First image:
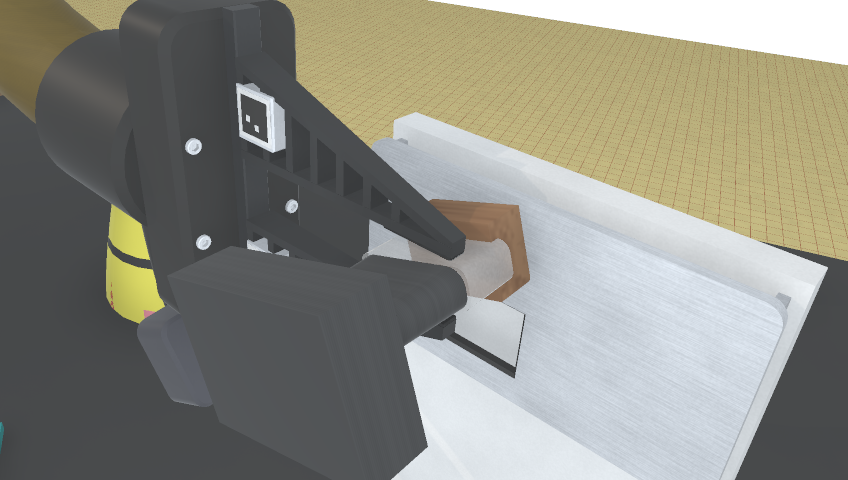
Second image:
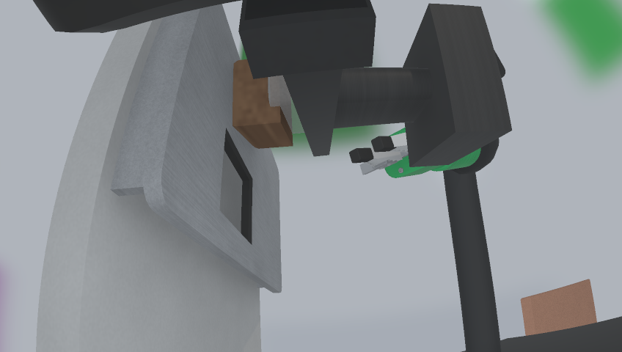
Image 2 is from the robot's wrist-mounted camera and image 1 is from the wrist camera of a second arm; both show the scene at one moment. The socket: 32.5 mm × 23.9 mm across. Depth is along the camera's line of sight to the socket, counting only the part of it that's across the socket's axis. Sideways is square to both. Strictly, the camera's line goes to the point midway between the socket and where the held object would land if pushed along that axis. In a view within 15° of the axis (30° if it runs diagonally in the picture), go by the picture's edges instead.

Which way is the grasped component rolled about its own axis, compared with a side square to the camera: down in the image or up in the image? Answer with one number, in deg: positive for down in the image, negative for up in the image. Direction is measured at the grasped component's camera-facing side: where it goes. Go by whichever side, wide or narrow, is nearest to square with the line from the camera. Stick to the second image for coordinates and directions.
-20.8

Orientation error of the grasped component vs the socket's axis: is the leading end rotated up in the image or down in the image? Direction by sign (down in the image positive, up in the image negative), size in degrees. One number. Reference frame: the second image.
-1.1

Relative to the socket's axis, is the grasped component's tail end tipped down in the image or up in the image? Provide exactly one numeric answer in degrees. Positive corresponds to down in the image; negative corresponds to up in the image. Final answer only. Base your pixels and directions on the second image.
1.1

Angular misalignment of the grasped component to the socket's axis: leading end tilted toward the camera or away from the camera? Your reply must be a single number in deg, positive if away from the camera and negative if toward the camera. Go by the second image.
0.8

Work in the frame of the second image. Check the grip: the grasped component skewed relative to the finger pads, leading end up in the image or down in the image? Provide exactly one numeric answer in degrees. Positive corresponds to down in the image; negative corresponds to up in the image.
-2.4

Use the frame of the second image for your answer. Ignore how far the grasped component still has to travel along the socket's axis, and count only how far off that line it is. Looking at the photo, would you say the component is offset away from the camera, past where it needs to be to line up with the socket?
Yes

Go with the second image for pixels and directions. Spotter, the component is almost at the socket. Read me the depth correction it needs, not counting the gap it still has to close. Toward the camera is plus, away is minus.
+16.8 mm

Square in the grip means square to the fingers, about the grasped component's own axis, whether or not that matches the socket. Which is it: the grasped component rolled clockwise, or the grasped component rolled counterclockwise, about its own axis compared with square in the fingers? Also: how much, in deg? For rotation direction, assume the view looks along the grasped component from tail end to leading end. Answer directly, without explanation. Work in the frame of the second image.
counterclockwise, 18.5°

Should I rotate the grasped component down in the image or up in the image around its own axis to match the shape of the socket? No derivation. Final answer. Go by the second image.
up

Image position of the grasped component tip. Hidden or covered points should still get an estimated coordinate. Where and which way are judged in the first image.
(482, 236)

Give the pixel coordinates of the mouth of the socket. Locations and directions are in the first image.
(475, 322)

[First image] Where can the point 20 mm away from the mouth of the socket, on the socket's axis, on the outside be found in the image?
(435, 352)

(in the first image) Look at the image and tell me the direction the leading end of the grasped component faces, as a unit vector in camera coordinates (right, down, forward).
[0.65, -0.38, 0.65]

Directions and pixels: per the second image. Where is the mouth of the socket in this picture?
(239, 191)

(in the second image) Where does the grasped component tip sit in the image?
(244, 108)

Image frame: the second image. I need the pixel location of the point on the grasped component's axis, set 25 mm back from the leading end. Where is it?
(313, 102)

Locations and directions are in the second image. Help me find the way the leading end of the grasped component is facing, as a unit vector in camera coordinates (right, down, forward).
[-1.00, 0.06, 0.06]

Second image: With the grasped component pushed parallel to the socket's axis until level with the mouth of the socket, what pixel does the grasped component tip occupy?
(243, 108)

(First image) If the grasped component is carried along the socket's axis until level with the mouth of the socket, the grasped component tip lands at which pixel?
(483, 235)
